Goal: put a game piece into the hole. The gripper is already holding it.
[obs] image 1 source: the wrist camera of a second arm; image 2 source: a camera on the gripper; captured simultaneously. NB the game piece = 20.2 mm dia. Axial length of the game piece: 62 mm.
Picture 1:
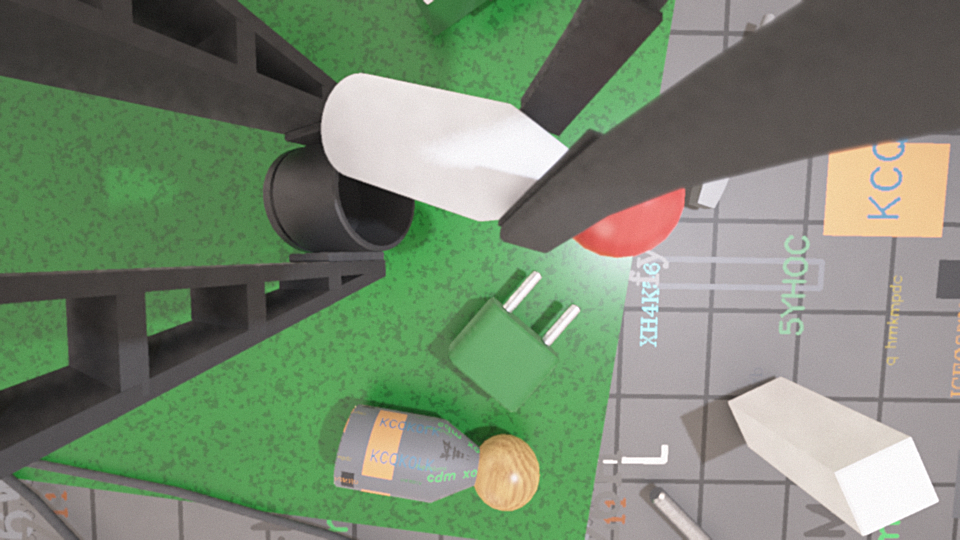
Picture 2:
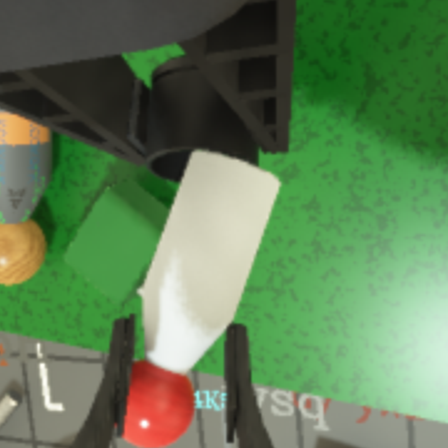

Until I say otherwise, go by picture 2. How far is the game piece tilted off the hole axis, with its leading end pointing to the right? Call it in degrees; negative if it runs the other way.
+18

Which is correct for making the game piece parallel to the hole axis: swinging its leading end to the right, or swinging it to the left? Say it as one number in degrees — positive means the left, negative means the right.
+18

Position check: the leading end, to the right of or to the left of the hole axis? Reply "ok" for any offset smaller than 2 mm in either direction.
right

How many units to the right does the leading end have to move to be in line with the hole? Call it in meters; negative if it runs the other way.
-0.008

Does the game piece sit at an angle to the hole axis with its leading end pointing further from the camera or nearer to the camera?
nearer

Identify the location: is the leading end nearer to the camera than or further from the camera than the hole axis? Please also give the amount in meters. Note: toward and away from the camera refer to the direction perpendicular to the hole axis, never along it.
nearer, 0.013 m

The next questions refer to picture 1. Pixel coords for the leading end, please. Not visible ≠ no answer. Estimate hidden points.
(359, 127)

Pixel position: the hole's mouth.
(379, 193)

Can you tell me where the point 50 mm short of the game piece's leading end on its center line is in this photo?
(599, 193)

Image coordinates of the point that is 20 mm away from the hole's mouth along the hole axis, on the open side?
(453, 183)

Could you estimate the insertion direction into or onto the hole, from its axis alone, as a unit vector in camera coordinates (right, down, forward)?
[-0.88, 0.01, 0.48]

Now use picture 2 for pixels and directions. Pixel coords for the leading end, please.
(236, 166)

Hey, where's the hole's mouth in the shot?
(201, 168)

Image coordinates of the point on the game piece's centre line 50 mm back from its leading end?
(157, 388)

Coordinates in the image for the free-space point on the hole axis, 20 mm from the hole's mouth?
(197, 252)

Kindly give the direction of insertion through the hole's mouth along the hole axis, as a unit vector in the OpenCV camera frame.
[0.05, -0.94, 0.33]

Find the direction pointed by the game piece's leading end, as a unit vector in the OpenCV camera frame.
[0.34, -0.93, 0.12]

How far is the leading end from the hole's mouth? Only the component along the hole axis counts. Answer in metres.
0.004 m

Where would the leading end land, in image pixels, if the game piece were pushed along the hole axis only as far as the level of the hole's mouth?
(237, 150)

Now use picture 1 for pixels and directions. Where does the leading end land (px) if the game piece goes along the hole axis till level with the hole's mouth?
(347, 130)
